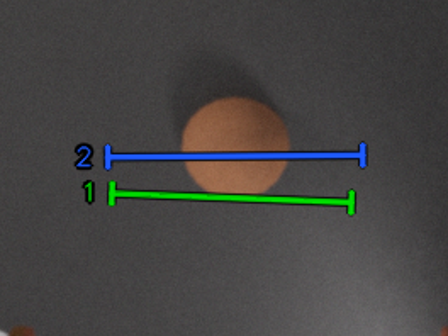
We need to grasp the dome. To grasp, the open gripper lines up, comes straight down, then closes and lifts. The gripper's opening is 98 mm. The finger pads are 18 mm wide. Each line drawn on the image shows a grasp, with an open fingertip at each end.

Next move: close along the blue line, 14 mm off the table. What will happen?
It slips out of the fingers as they lift.
